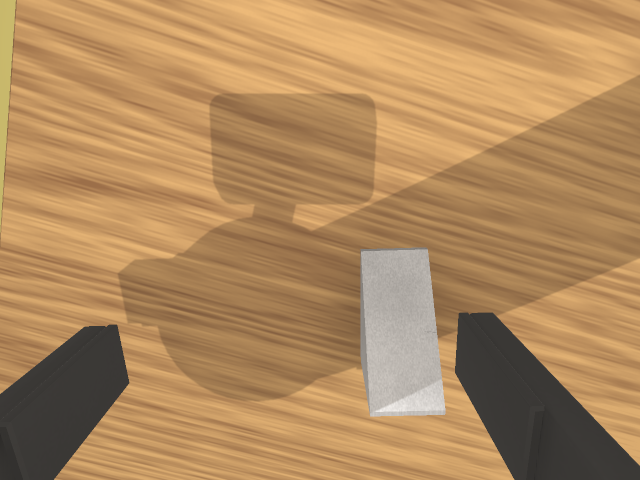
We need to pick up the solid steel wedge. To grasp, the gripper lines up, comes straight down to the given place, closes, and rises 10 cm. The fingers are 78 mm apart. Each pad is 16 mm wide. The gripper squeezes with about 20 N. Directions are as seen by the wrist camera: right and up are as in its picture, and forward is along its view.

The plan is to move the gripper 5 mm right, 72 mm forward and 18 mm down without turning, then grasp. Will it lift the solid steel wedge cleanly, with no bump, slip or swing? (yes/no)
no

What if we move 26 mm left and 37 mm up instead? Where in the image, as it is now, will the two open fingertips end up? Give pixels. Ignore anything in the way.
(14, 195) and (344, 182)

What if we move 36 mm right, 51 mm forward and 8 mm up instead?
(291, 291) and (502, 283)
